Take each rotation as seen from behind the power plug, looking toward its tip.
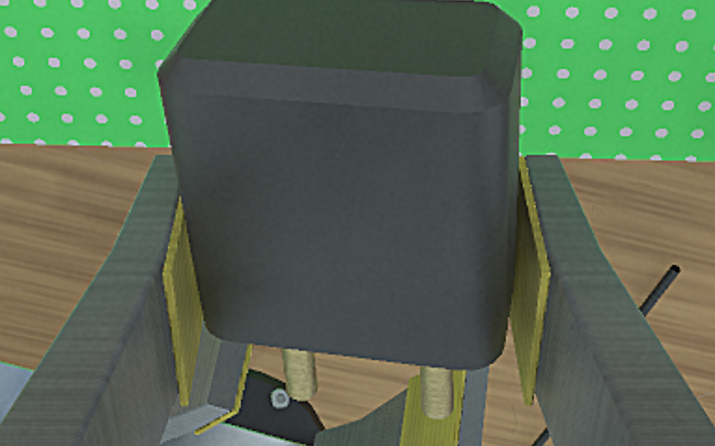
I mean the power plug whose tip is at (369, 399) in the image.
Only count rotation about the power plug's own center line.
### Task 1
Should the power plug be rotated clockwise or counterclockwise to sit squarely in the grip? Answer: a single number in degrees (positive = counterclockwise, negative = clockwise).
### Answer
13
